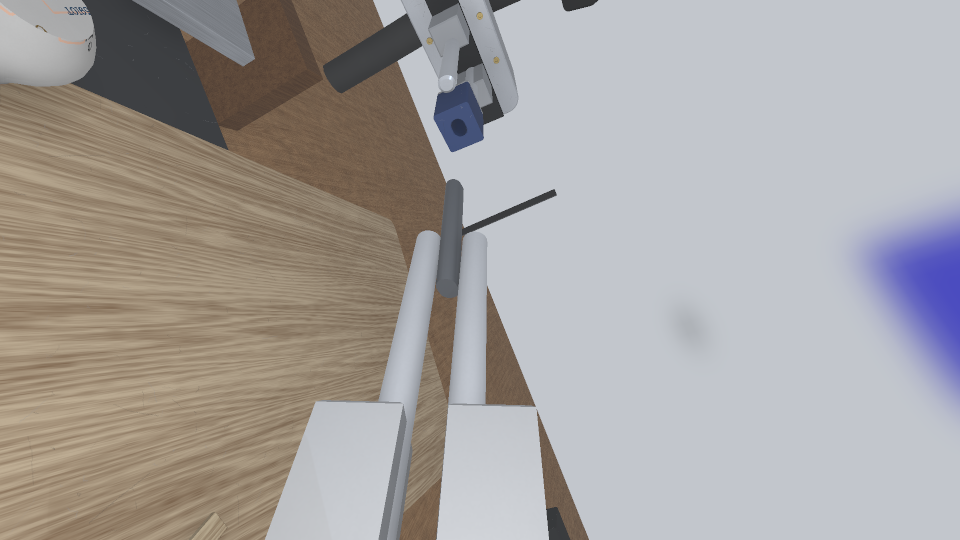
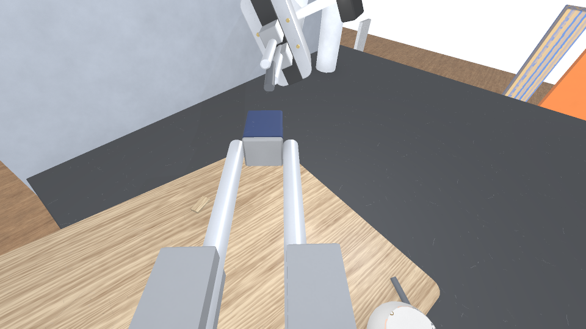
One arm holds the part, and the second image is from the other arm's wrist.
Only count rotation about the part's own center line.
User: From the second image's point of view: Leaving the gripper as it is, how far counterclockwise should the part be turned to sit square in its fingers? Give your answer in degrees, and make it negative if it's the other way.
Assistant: +24.1
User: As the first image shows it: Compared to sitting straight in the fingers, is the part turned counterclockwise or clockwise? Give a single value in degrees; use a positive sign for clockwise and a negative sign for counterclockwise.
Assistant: -24.1
